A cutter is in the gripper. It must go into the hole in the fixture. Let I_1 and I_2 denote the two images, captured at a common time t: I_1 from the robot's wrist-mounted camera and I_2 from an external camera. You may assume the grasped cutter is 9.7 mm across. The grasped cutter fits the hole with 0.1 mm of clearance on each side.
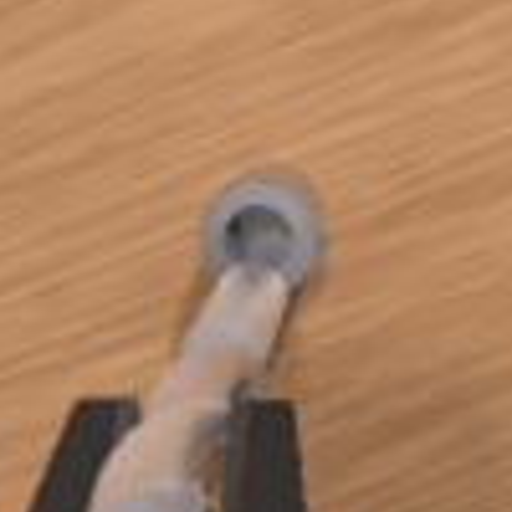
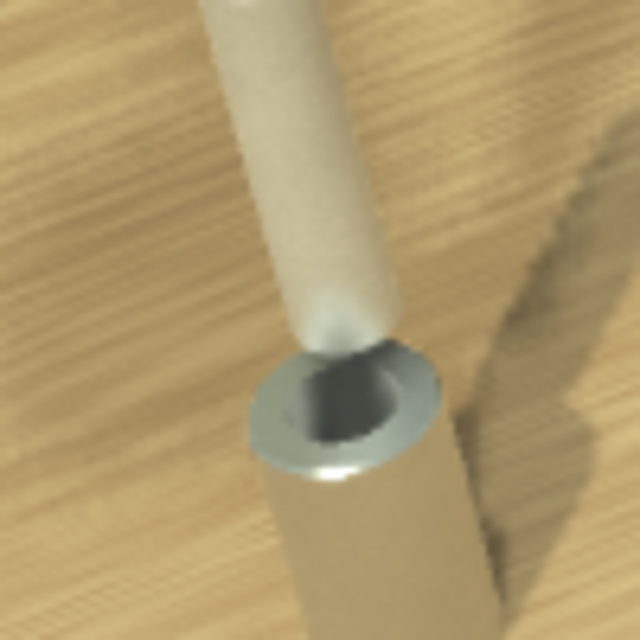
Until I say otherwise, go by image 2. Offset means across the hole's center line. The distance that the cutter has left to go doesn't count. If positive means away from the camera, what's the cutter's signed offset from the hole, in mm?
+7 mm
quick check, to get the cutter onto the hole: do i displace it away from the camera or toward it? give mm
toward the camera, 7 mm
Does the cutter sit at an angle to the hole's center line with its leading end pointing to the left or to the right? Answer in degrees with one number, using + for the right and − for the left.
0.0
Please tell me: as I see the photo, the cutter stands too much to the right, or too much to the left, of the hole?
Too much to the right
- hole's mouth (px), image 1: (258, 239)
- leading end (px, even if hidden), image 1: (252, 295)
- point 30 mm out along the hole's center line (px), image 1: (237, 275)
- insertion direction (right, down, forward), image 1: [0.00, -0.17, 0.98]
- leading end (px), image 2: (349, 323)
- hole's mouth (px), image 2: (342, 402)
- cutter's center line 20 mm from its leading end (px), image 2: (301, 151)
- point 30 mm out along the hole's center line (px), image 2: (270, 142)
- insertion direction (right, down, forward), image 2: [0.12, 0.78, 0.62]
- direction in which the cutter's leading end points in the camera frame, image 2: [0.12, 0.78, 0.62]
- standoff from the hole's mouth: 2 mm
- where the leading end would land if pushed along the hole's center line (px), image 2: (353, 341)
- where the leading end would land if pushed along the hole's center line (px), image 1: (253, 292)
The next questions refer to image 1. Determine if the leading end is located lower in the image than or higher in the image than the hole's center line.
lower
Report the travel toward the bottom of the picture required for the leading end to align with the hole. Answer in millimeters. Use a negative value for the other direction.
-8
